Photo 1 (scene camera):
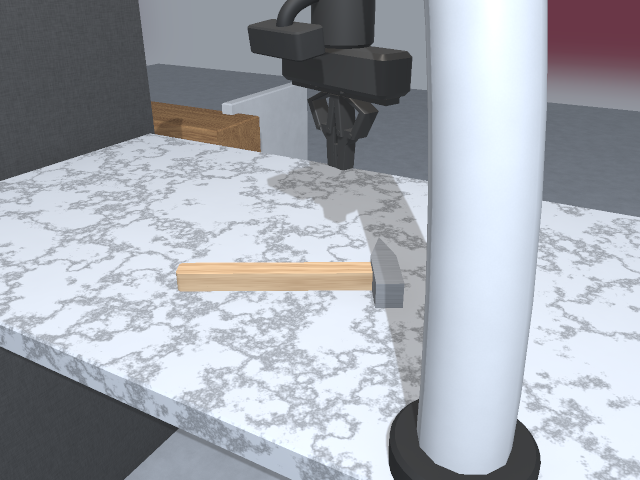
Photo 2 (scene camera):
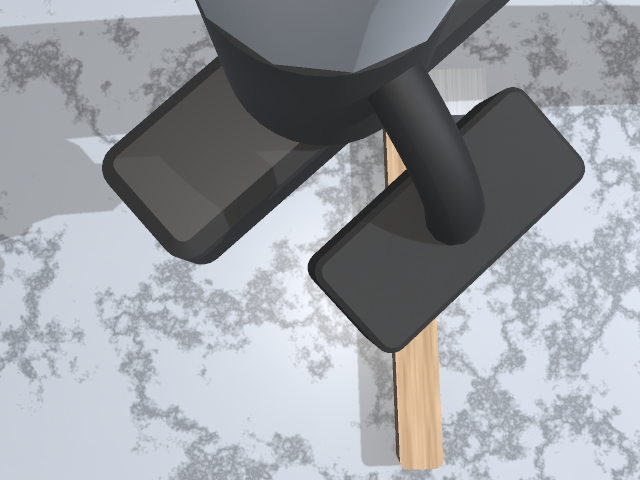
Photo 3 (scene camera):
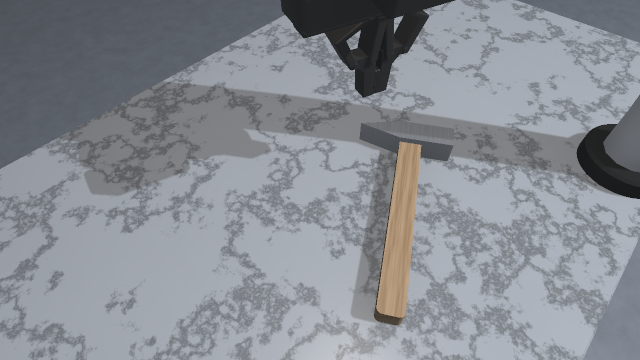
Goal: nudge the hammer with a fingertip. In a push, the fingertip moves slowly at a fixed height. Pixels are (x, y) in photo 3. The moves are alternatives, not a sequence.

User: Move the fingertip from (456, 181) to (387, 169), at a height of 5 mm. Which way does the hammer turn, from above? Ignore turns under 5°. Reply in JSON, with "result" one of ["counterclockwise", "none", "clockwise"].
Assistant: {"result": "clockwise"}

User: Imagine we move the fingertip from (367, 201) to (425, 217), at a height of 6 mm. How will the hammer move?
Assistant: It slides, and turns counterclockwise by about 30° (seen from above).

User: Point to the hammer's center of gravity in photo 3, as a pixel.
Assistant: (412, 147)

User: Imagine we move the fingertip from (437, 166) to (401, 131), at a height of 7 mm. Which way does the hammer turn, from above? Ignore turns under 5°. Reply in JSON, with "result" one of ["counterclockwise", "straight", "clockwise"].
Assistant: {"result": "counterclockwise"}

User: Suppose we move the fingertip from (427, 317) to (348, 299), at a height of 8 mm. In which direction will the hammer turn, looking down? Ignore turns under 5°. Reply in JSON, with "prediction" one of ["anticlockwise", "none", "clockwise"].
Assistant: {"prediction": "clockwise"}

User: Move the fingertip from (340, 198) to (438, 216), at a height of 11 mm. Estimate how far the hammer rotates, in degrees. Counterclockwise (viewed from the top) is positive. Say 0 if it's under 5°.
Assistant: 34
